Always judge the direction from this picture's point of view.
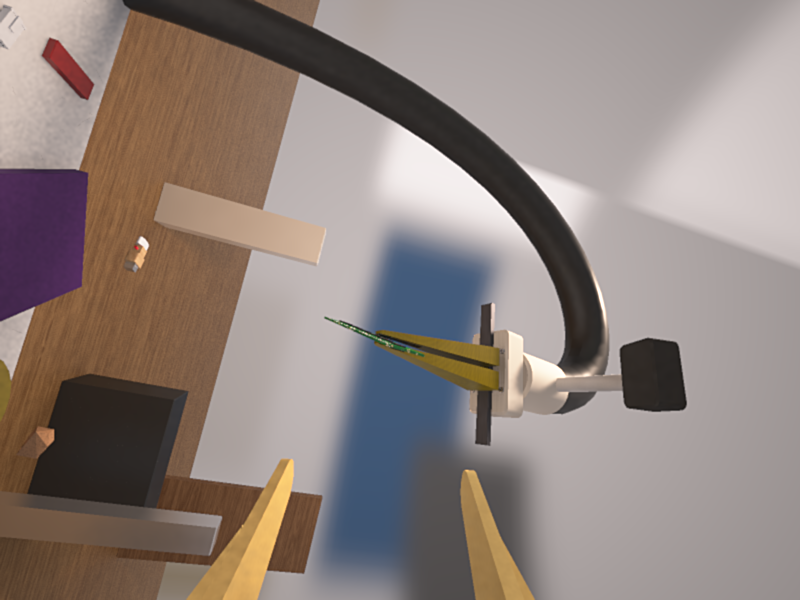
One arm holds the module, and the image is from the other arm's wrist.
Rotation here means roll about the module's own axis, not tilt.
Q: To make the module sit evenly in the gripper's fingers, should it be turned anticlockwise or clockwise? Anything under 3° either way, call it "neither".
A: Anticlockwise
